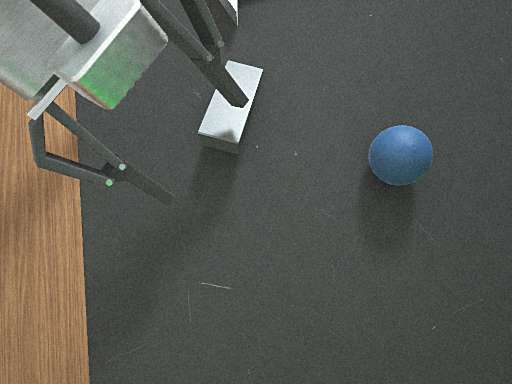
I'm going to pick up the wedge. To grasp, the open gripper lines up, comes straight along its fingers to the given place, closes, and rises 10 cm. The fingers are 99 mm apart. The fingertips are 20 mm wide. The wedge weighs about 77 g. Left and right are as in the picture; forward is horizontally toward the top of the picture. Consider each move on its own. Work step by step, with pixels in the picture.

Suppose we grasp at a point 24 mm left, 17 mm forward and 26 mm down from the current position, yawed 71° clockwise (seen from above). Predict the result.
Open fingertips: [135, 126] and [232, 153]
Their height above the table: 31 mm
Way in: a finger hits the wedge at [240, 135].
Answer: A finger hits the wedge on the way in.

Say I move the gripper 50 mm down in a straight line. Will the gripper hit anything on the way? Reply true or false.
Path of the gripper's tip: [204, 149] to [210, 162]
Height above the table: 57 mm to 7 mm
After 23 mm, a finger hits the wedge at [232, 114].
Answer: true

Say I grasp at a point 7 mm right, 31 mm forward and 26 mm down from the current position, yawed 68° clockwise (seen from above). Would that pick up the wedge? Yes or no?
Open fingertips: [167, 114] and [264, 137]
Their height above the table: 31 mm
Way in: clear.
The fingers overlap it by 8 mm from their tips.
Width at the pads: 41 mm
Once gripped, the pads press on it about 5° from head-on.
Weight: about 77 g
Center of mass: [229, 114]
The pads can hold that.
Answer: Yes

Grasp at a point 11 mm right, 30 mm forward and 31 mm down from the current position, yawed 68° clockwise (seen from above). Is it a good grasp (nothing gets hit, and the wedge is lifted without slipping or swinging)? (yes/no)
Open fingertips: [172, 118] and [267, 140]
Their height above the table: 26 mm
Way in: clear.
The fingers overlap it by 14 mm from their tips.
Width at the pads: 41 mm
Once gripped, the pads press on it head-on.
Weight: about 77 g
Center of mass: [229, 114]
The pads can hold that.
Answer: yes

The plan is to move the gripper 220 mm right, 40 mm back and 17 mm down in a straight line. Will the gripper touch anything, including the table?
Path of the gripper's tip: [204, 149] to [439, 196]
Height above the table: 57 mm to 40 mm
After 142 mm, a finger hits the ball at [394, 137].
Answer: Yes

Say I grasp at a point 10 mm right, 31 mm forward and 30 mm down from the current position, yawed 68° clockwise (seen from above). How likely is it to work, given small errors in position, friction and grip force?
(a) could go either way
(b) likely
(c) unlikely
Open fingertips: [171, 116] and [266, 138]
Their height above the table: 27 mm
Way in: clear.
The fingers overlap it by 12 mm from their tips.
Width at the pads: 40 mm
Once gripped, the pads press on it head-on.
Weight: about 77 g
Center of mass: [229, 114]
The pads can hold that.
Answer: b
